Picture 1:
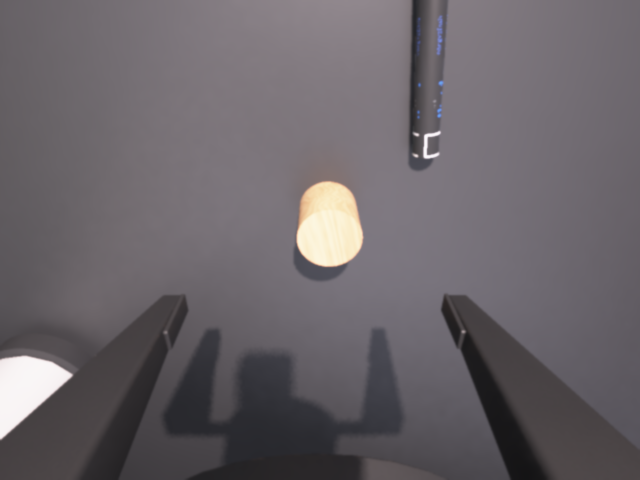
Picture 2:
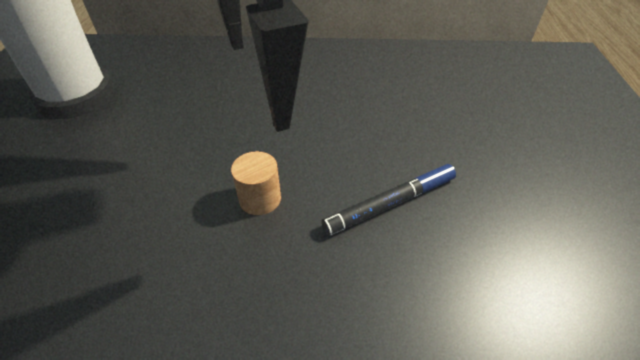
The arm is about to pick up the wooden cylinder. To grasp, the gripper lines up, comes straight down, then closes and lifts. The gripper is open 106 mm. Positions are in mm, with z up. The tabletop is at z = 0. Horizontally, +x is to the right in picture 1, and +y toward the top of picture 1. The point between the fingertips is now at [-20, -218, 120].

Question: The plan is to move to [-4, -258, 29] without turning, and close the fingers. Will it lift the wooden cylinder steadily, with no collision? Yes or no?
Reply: No

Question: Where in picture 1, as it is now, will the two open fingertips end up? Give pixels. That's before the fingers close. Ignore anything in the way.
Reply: [260, 261] and [418, 261]

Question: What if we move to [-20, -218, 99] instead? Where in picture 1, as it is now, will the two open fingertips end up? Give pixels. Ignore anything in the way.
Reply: [199, 273] and [429, 273]

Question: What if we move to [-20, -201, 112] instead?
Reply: [184, 257] and [443, 257]

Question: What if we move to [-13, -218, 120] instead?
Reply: [204, 301] and [459, 301]

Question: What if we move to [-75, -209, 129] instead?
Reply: [30, 300] and [310, 300]

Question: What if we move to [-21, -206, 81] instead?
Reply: [205, 232] and [423, 232]

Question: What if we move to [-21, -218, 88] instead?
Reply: [204, 260] and [422, 260]
